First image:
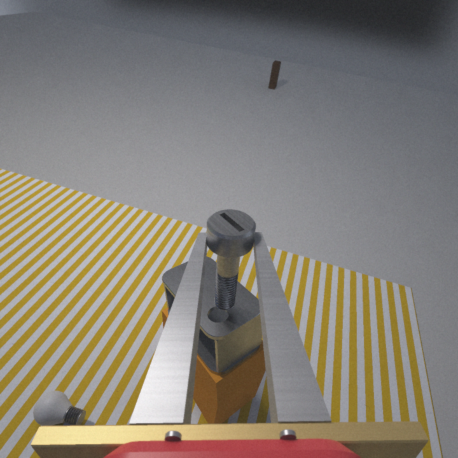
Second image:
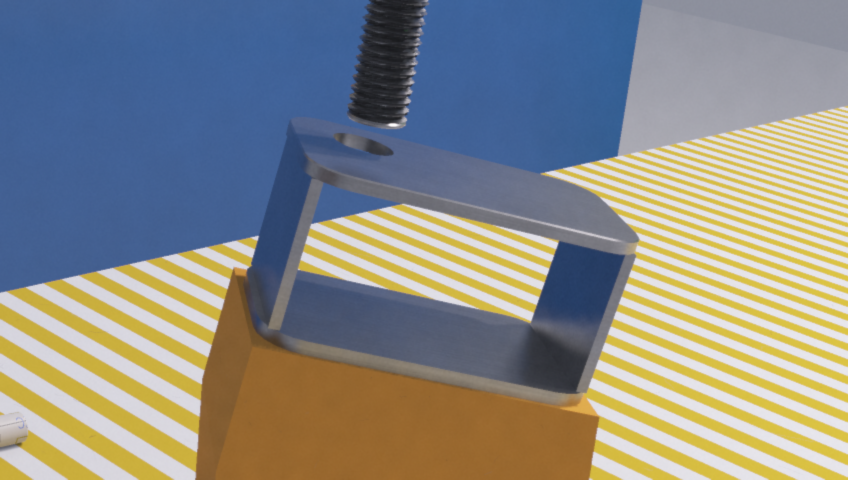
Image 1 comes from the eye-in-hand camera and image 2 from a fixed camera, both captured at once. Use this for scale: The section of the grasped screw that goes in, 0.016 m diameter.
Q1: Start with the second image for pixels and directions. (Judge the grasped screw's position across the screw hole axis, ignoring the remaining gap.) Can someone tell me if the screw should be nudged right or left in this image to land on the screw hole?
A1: It should be nudged left.

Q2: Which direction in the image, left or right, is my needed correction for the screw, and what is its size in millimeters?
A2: Left, 1 mm

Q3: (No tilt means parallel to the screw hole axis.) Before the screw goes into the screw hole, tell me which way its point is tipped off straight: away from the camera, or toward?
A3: Away

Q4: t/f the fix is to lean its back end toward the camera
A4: false

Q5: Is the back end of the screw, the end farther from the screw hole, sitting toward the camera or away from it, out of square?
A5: Toward the camera

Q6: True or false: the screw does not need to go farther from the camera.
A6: False

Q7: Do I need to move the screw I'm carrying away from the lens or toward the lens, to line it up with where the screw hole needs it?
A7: I need to move it away from the lens.

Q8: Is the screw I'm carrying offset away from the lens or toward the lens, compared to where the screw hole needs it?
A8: It's offset toward the lens.

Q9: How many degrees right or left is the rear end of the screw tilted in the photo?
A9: 6° left.

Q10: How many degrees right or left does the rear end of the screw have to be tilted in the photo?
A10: 6° right.
